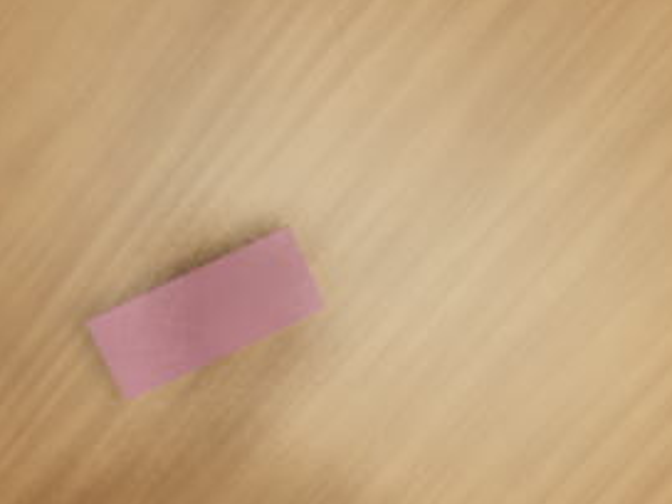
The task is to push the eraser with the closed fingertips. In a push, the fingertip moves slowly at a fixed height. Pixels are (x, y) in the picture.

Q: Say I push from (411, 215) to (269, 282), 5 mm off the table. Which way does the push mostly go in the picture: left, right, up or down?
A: left

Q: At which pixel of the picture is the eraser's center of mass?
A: (206, 312)

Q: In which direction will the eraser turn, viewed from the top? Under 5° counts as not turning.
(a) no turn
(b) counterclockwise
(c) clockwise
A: a
